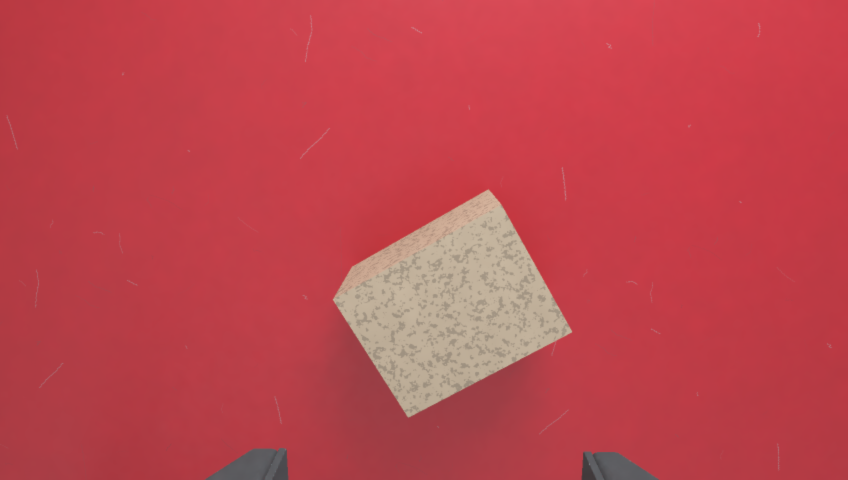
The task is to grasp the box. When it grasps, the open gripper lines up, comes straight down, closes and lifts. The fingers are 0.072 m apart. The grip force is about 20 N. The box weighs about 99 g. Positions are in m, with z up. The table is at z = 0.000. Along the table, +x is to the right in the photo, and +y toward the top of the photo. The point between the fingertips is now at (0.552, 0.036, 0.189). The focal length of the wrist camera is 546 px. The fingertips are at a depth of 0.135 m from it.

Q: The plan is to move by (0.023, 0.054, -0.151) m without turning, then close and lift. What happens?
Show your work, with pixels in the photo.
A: Open fingertips: (408, 189) and (553, 189)
Their height above the table: 0.038 m
Way in: clear.
The fingers overlap it by 0.023 m from their tips.
They meet a corner or a slope.
That's too steep for friction to hold.
Answer: It slips out as the fingers close.
